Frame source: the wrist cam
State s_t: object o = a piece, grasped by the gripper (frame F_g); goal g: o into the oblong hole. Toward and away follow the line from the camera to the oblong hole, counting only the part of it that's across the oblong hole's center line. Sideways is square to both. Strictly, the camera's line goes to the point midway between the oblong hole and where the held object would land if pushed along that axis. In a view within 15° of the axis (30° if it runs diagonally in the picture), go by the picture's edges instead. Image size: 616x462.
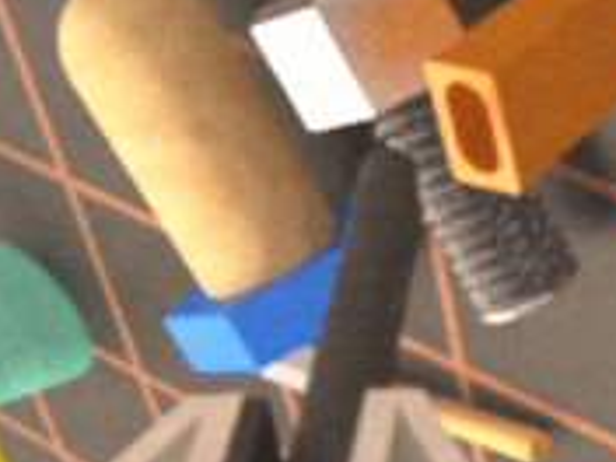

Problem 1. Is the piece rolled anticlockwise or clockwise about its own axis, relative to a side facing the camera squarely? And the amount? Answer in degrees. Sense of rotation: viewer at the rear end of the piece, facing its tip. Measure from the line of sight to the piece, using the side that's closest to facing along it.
anticlockwise, 18 degrees

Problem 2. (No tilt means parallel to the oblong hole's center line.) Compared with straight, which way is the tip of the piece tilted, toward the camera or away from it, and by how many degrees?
Away from the camera, 27°

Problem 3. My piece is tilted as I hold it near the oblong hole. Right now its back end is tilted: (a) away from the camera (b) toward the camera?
b

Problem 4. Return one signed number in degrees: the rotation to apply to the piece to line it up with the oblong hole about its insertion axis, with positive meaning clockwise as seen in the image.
-7

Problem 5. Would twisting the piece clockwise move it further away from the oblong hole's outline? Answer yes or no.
Yes

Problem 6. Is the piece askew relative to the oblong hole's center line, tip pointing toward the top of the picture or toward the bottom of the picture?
up

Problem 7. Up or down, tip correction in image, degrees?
Down 20°
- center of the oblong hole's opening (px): (472, 128)
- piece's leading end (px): (393, 192)
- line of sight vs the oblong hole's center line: 52 degrees
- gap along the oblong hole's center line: 11.7 mm
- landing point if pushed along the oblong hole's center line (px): (469, 131)
